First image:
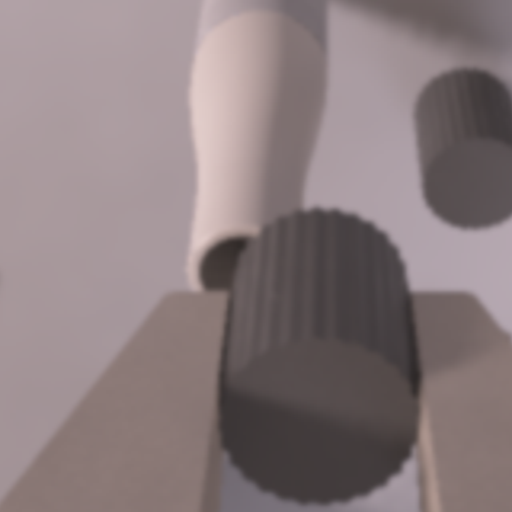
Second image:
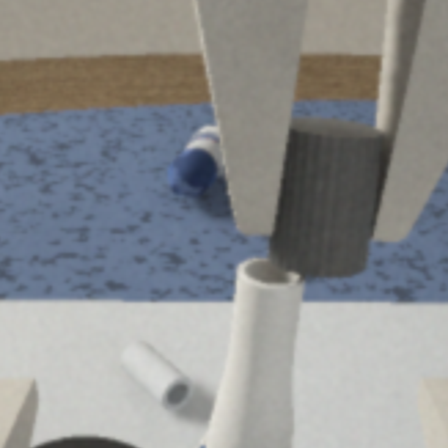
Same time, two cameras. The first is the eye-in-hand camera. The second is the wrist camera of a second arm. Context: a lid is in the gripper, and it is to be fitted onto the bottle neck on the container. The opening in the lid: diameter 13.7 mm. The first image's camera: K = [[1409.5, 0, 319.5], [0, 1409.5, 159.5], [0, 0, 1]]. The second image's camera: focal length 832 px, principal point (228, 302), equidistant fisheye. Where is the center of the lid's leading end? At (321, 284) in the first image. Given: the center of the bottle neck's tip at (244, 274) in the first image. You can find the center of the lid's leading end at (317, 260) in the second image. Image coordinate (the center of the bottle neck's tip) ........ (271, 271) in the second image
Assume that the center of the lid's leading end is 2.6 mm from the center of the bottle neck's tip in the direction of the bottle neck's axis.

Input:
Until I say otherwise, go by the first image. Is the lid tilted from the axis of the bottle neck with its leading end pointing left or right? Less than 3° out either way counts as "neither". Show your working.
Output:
Leading end at (321, 284)
20 mm back along its center line: (319, 387)
If it were straight, that would be at (321, 404)
The difference has a component of 3.0 px left
At about 10.16 px/mm, that's 3.0 / 10.16 = 0.3 mm
Its rear end leans asin(0.3 / 20) = 1° that way, so its leading end points right
Final answer: neither
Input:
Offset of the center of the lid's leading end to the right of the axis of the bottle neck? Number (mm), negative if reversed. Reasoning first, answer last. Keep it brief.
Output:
Leading end at (321, 284), bottle neck at (244, 274)
Gap along the axis ≈ 2.6 mm
Pushed straight on, it lands at (321, 270)
Its miss has a component of 76.2 px right
Scale that way ≈ 8.89 px/mm
Offset = 76.2 / 8.89 = 8.6 mm
Final answer: 8.6
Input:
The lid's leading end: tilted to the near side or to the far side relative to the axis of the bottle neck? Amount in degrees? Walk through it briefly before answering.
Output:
Leading end at (321, 284)
20 mm back along its center line: (319, 387)
If it were straight, that would be at (321, 404)
The difference has a component of 16.1 px to the near side
At about 7.82 px/mm, that's 16.1 / 7.82 = 2.1 mm
Its rear end leans asin(2.1 / 20) = 6° that way, so its leading end points to the far side
Final answer: 6° to the far side
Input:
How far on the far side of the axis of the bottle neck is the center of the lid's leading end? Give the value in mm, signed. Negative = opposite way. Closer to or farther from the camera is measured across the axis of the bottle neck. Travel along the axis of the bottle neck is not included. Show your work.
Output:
The first image: leading end at (321, 284), bottle neck at (244, 274)
The second image: leading end at (317, 260), bottle neck at (271, 271)
Let g be the gap along the axis, d the offset away from the first image's camera, and s the offset to the right in the first image
s ≈ 8.6 mm
In the first image it looks 0.5 mm out along the axis: 0.59 g + 0.81 d - 0.04 s = 0.5
In the second image it looks 3.3 mm out along the axis: 0.9 g - 0.44 d + 0.06 s = 3.3
Solving: g = 2.7 mm, d = -0.9 mm
Final answer: -0.9
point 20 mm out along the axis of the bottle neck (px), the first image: (235, 390)
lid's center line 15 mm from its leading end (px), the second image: (325, 184)
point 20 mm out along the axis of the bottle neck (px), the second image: (283, 173)
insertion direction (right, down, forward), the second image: [-0.09, 0.87, 0.48]
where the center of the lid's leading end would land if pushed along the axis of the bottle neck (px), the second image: (315, 272)
